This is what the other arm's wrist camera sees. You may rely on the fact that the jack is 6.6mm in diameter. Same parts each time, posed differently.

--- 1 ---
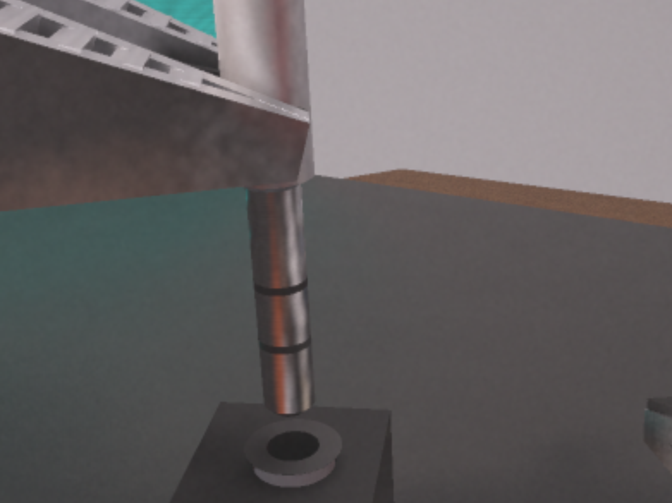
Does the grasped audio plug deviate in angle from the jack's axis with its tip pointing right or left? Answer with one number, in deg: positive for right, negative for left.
0
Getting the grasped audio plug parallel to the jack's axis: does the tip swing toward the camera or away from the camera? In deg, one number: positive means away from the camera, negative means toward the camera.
0
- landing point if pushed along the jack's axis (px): (293, 446)

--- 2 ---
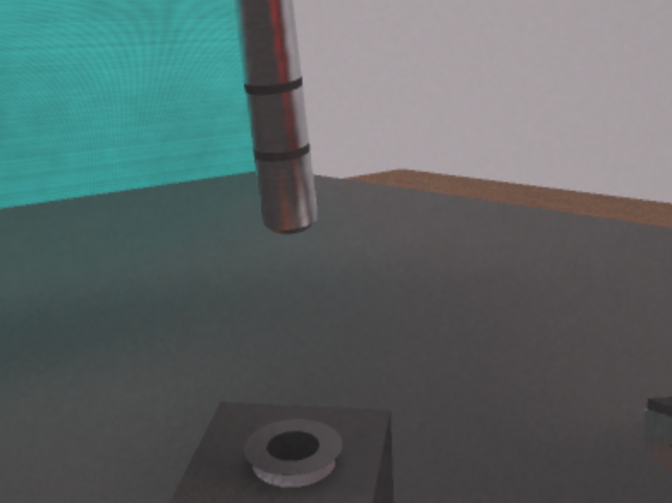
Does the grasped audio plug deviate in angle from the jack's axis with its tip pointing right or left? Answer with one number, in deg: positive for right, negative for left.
+3
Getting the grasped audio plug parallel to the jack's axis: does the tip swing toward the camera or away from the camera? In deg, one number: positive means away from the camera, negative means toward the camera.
-1
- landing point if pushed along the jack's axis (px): (306, 445)
